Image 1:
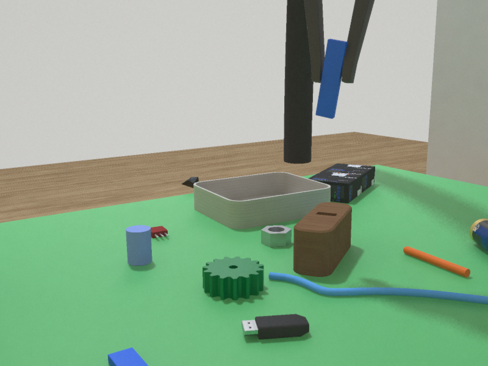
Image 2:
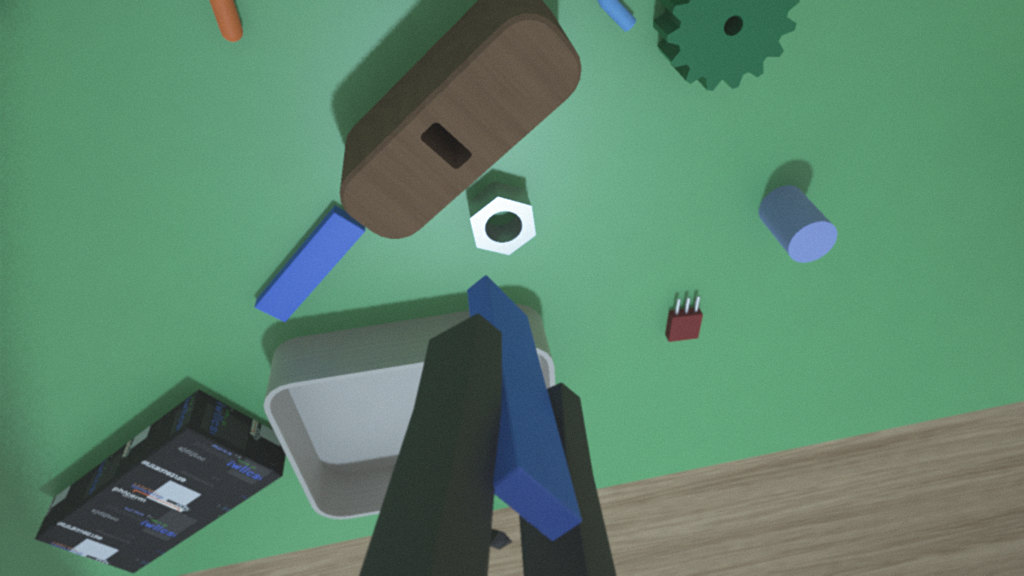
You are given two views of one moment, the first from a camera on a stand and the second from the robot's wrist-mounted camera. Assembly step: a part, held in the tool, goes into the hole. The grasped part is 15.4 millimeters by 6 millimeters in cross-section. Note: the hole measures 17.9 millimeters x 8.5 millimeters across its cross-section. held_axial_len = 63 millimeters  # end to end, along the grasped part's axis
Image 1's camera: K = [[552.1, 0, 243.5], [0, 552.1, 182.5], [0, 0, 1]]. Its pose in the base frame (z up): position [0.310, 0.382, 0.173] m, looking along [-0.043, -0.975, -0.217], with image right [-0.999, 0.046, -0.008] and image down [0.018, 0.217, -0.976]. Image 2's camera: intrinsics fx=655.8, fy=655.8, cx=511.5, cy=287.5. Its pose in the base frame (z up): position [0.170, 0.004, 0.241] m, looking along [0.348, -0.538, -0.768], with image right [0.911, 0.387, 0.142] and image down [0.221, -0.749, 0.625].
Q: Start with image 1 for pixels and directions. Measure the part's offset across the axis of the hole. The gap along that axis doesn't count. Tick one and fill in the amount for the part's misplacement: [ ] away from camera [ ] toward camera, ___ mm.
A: Toward camera, 6 mm

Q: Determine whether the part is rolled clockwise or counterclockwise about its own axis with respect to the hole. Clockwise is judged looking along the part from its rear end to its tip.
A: Clockwise

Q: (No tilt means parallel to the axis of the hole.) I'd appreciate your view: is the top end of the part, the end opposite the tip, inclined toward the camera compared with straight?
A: Yes

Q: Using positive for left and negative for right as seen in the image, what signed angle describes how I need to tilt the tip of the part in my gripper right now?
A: -8°

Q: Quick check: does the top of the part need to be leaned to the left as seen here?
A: Yes.
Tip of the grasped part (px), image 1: (324, 116)
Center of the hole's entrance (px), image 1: (326, 213)
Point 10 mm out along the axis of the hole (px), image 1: (326, 203)
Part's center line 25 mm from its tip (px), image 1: (329, 87)
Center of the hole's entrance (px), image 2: (446, 146)
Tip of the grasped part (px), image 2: (497, 303)
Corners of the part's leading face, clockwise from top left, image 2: (466, 289), (485, 273), (528, 316), (509, 331)
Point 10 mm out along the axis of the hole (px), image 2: (448, 160)
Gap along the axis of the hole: 87 mm
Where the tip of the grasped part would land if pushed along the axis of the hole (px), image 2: (465, 135)
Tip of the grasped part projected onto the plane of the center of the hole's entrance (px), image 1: (322, 215)

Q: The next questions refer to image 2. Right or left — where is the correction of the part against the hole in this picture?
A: Left

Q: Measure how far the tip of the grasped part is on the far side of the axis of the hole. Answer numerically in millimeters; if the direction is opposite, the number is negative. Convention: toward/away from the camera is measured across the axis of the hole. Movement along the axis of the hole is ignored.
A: -3

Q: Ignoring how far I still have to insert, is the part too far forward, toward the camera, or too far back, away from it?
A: It's too far forward.
